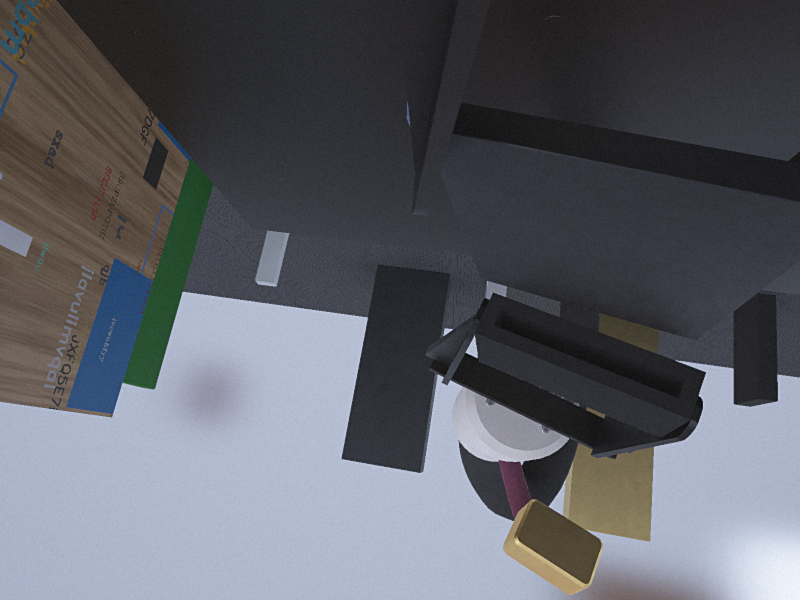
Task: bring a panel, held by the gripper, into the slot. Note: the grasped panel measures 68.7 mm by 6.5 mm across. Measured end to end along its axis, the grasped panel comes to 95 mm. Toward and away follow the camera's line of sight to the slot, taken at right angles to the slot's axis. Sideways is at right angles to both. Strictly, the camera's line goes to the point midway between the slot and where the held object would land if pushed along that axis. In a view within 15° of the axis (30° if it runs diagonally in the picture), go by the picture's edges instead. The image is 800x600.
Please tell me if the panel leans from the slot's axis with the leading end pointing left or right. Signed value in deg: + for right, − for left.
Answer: 1

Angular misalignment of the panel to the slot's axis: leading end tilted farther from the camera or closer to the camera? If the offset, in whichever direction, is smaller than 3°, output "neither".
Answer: farther

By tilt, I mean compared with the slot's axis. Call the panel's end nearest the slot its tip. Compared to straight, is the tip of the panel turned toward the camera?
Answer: No

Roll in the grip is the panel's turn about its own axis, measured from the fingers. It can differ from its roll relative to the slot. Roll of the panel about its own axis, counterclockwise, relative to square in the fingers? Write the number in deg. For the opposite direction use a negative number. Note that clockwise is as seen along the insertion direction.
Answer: -15

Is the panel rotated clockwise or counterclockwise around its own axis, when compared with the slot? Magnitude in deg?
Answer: 4° counterclockwise

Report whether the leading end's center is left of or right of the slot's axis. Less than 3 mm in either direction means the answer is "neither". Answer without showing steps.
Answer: left

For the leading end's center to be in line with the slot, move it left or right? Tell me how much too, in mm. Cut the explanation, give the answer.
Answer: 6.3 mm right

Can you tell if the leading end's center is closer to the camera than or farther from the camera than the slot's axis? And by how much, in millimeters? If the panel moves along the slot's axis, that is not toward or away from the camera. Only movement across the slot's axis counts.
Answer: 5.9 mm farther

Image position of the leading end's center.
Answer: (584, 298)

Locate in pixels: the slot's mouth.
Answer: (584, 351)

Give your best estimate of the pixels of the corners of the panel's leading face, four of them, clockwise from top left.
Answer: (487, 262), (701, 320), (695, 340), (481, 279)

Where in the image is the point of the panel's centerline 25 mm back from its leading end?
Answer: (590, 275)

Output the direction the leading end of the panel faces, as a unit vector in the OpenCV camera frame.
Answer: [0.25, 0.26, 0.93]

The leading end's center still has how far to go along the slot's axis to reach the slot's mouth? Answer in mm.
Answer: 32.1 mm

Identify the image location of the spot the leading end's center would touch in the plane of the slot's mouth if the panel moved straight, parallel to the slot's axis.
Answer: (573, 331)
